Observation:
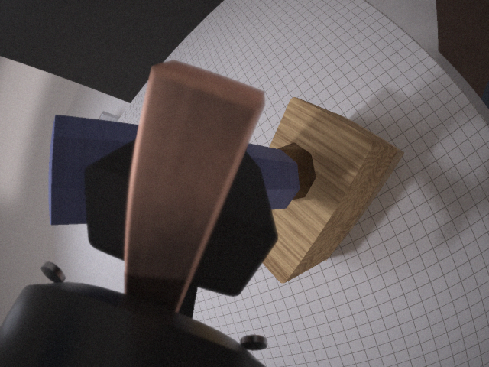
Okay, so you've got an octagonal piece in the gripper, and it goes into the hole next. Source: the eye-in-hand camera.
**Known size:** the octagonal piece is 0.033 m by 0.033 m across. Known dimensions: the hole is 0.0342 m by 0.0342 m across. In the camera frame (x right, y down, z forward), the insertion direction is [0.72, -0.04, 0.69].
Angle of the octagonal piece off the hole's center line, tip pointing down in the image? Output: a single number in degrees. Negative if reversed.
3.4
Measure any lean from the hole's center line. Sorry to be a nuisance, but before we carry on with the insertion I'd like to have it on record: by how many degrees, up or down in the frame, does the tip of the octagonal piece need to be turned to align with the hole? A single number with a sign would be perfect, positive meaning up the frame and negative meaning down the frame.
+3.4°
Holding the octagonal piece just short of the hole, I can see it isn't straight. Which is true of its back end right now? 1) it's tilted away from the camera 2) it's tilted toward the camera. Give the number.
2
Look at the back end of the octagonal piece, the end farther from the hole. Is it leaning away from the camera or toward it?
Toward it
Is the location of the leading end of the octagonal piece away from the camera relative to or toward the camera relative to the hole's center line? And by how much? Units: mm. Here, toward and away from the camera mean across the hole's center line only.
Toward, 0.1 mm
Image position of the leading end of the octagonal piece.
[274, 180]
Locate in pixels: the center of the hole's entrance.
[290, 172]
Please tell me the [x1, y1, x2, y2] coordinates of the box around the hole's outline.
[269, 143, 315, 200]
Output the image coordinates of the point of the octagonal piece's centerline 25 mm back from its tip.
[243, 178]
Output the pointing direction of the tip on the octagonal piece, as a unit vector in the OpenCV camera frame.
[0.70, 0.02, 0.72]
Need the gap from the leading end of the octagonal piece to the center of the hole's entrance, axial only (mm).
16.6 mm
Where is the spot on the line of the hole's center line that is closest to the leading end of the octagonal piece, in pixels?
[273, 172]
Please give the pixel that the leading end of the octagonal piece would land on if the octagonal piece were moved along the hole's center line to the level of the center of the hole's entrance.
[291, 179]
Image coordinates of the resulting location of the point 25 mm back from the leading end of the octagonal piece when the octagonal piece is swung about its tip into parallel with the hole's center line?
[242, 181]
